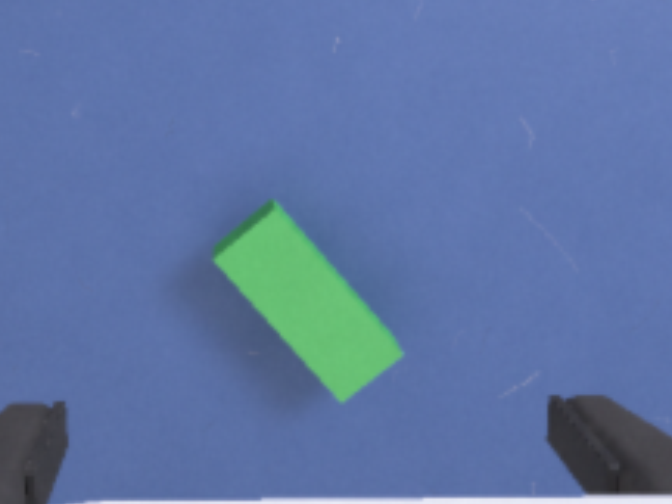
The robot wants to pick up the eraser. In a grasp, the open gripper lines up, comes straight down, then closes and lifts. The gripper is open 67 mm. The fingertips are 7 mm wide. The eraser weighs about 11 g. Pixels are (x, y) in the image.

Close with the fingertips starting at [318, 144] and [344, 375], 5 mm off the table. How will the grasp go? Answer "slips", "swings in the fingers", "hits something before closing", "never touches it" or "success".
hits something before closing
